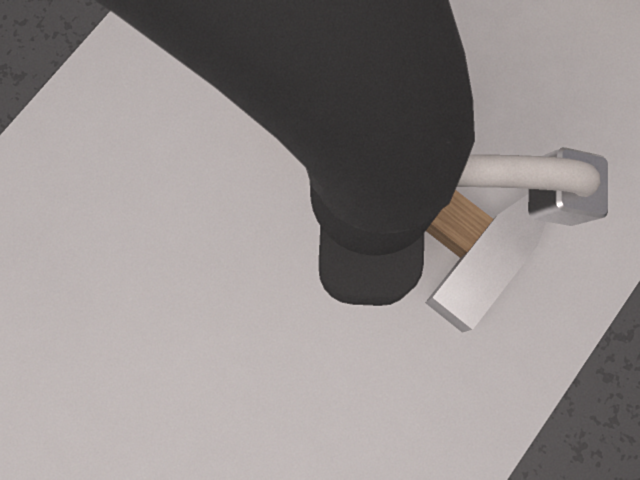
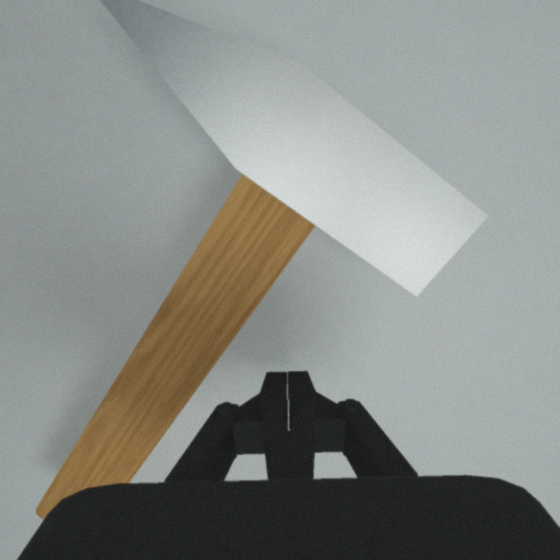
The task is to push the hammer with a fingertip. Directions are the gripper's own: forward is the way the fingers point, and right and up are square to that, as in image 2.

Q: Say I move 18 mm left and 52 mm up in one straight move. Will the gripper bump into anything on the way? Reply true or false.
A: true

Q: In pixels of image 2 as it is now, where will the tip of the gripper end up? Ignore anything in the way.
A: [231, 261]

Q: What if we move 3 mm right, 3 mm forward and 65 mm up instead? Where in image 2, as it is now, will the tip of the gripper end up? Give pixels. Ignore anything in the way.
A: [289, 220]

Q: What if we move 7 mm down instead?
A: [288, 399]
